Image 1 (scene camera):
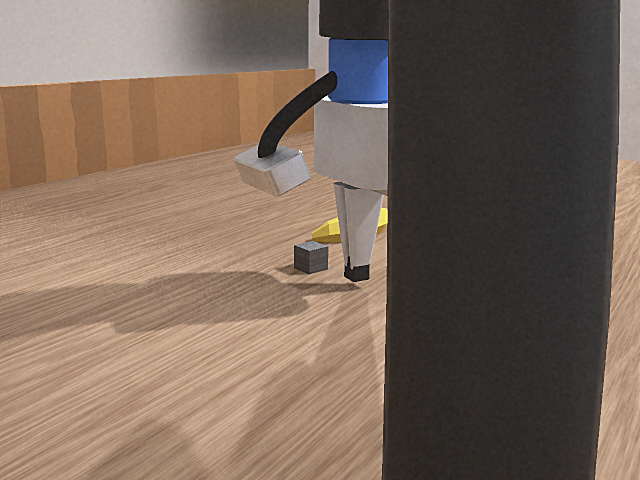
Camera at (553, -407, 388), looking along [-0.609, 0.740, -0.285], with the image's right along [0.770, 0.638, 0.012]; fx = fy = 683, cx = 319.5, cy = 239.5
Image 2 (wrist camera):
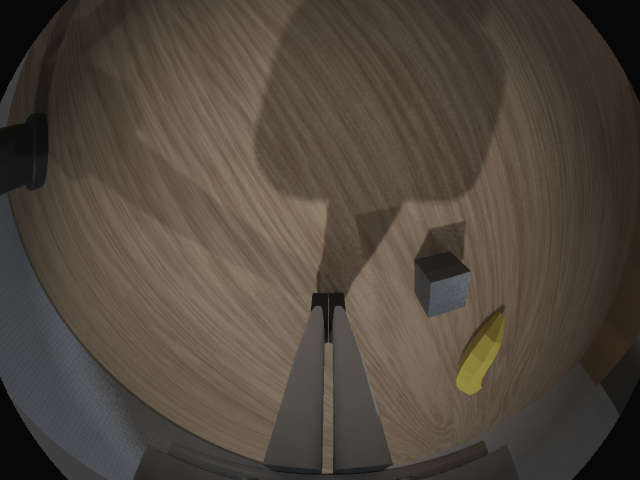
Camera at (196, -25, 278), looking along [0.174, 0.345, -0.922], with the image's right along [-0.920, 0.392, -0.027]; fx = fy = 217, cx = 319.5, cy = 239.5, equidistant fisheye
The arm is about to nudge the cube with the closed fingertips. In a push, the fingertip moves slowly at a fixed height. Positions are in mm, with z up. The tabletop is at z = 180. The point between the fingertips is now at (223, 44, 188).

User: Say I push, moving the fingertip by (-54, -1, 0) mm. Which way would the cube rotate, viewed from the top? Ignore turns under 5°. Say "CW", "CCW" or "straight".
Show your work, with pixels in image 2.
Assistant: The push goes from (328, 304) to (424, 268).
In image 2, it goes mostly right.
The center of mass is at (440, 283). Projected to the push's height, it's at (437, 279).
The push's line passes above the center of mass.
Pushing right, above the center of mass, turns it clockwise.
Answer: CW

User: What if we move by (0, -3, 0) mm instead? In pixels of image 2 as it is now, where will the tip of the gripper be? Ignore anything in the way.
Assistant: (325, 300)

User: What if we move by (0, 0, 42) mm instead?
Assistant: (328, 370)
